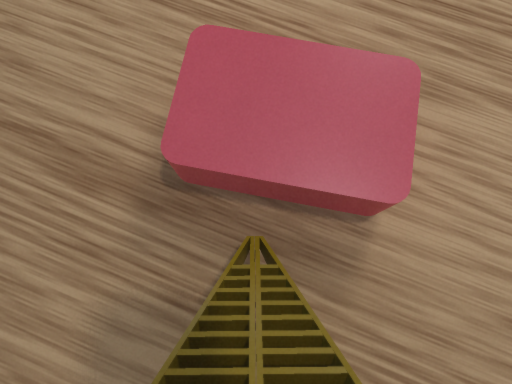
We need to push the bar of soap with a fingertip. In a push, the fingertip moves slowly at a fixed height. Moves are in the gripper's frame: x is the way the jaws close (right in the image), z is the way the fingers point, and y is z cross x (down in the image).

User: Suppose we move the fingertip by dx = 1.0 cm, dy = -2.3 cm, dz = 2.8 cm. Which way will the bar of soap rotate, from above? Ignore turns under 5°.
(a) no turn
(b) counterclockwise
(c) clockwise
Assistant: a

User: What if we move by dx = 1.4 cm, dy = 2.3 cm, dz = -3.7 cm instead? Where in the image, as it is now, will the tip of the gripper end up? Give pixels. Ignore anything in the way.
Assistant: (301, 376)
